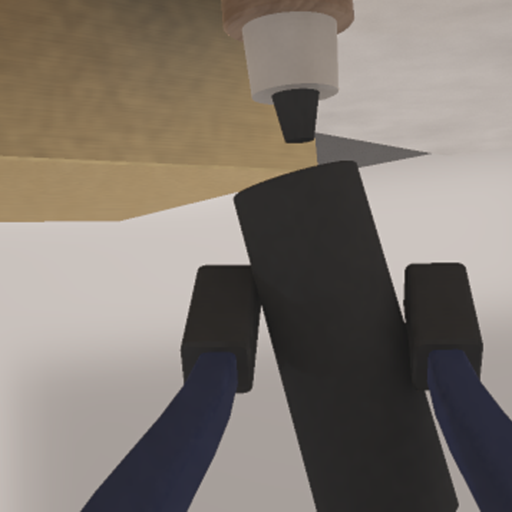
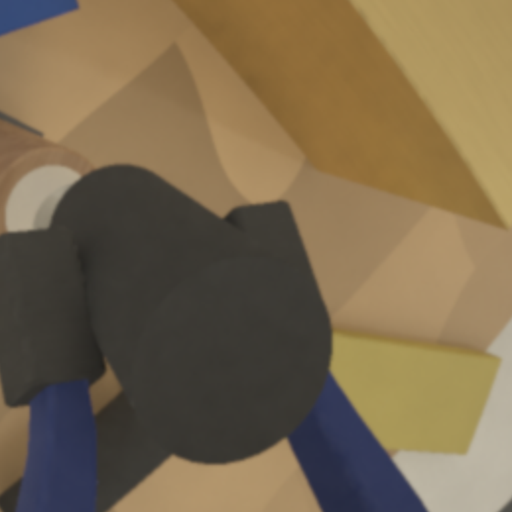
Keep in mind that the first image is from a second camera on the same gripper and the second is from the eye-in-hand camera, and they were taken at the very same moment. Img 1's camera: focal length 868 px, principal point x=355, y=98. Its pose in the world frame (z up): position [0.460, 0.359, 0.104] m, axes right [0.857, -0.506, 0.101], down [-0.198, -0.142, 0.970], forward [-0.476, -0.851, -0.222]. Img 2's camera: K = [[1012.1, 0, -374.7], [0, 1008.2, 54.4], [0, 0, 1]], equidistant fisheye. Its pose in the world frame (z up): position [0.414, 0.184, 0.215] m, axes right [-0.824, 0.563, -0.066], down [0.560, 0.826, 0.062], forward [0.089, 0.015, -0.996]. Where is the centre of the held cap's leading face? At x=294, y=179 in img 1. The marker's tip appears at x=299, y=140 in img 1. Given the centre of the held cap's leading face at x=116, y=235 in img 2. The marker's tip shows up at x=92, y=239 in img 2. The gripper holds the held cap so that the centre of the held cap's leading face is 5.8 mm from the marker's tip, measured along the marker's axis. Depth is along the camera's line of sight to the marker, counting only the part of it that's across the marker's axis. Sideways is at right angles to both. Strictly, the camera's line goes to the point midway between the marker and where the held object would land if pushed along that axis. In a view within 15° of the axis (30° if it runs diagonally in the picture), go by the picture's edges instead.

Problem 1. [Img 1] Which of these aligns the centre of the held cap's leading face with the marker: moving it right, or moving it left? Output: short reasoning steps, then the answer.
Leading end at x=294, y=179, marker at x=299, y=140
Gap along the axis ≈ 5.8 mm
Pushed straight on, it lands at x=291, y=143
Its miss has a component of 8.0 px left
Scale that way ≈ 6.31 px/mm
Offset = 8.0 / 6.31 = 1.3 mm
Answer: Right
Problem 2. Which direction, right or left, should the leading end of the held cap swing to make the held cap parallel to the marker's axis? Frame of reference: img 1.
Right
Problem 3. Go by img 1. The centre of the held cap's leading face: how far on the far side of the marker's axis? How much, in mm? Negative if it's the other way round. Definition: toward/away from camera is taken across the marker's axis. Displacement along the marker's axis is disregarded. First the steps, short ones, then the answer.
Img 1: leading end at x=294, y=179, marker at x=299, y=140
Img 2: leading end at x=116, y=235, marker at x=92, y=239
Let g be the gap along the axis, d the offset away from img 1's camera, and s the offset to the right in img 1
s ≈ -1.3 mm
In img 1 it looks 6.1 mm out along the axis: 0.98 g + 0.18 d = 6.1
In img 2 it looks -2.3 mm across the axis (down is positive): -0.85 d + 0.53 s = -2.3
Solving: g = 5.9 mm, d = 1.9 mm
Answer: 1.9
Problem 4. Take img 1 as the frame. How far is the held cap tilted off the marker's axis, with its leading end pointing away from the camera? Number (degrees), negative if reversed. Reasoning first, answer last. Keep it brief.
If it were straight, the held cap would be seen about 82° from end-on
It's seen about 83° from end-on
Its tail end leans 83 - 82 = 1° away from the camera, so its leading end points toward the camera
Answer: -1
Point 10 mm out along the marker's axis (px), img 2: x=119, y=256
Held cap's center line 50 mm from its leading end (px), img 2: x=226, y=354
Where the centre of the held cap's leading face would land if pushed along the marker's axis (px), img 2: x=101, y=226
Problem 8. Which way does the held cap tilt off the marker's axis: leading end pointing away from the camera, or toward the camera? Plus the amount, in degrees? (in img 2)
Away, 10 degrees
